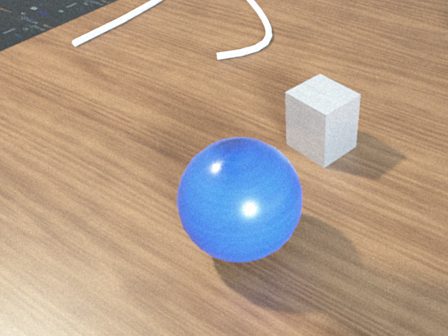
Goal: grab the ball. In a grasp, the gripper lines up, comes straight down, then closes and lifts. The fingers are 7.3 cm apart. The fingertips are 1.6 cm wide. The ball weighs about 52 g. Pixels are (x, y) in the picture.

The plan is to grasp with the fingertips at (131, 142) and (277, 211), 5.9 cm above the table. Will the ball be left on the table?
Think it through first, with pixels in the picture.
Way in: clear.
Between the pads: nothing. They close 0.8 cm short of it.
Answer: Yes
